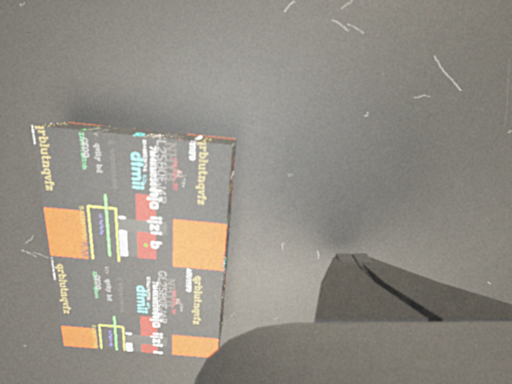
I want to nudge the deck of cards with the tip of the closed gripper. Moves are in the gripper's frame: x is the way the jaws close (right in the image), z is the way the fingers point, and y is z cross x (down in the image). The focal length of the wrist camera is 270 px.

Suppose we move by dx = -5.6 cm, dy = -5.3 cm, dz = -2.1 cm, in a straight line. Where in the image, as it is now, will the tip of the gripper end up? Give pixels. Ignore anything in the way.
(176, 141)

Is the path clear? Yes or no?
Yes
